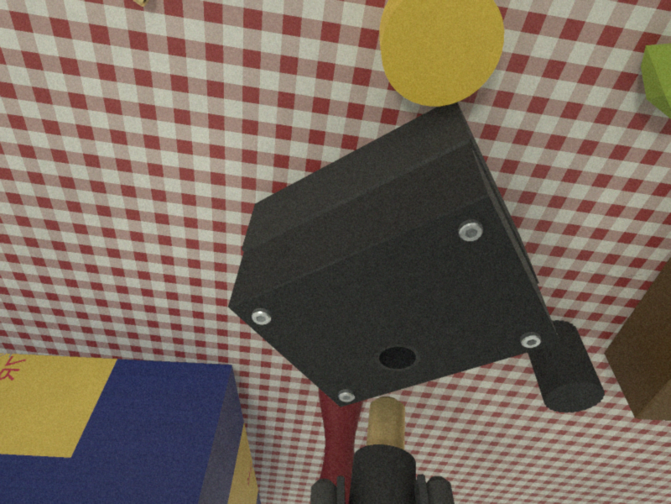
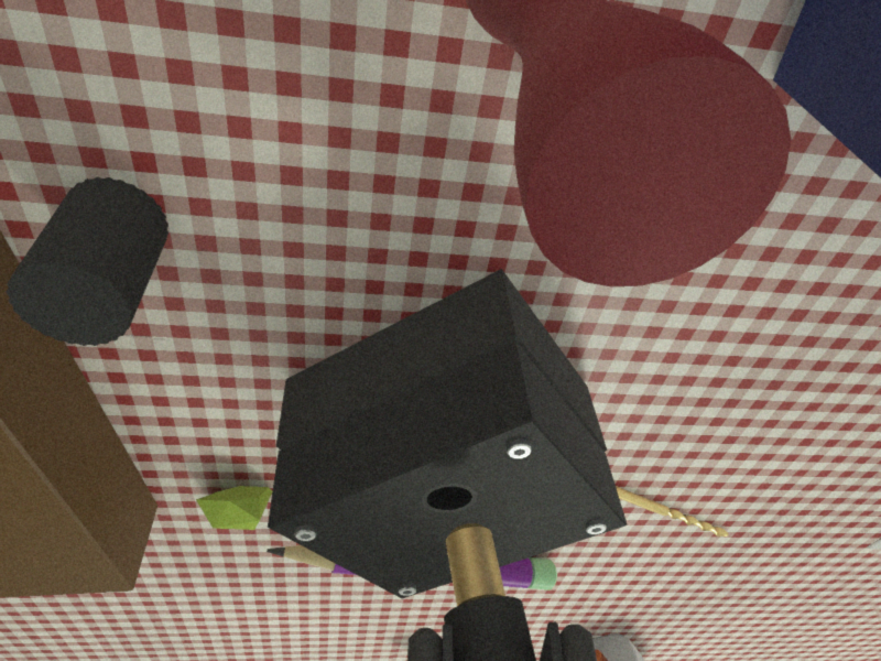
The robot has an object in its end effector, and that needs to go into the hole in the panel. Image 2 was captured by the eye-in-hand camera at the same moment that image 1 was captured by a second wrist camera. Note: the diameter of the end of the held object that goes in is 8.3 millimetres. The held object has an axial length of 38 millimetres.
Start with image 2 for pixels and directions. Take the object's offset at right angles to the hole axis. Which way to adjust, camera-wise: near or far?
Far.

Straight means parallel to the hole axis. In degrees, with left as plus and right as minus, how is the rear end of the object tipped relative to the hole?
-5°

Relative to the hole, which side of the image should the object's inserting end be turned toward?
Right

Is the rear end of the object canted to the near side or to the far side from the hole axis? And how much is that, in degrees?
3 degrees to the far side

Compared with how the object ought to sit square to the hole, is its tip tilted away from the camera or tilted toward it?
Toward it
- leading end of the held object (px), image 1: (387, 403)
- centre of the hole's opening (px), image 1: (397, 358)
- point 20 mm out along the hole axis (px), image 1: (403, 436)
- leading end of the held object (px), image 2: (467, 530)
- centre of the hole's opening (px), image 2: (449, 498)
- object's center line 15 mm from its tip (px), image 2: (484, 617)
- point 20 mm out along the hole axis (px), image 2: (458, 602)
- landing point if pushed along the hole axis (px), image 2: (462, 484)
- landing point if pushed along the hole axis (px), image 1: (385, 369)

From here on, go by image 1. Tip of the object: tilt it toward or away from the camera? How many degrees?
Toward, 4°

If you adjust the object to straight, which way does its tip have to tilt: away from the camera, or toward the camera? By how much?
Toward the camera, 4 degrees
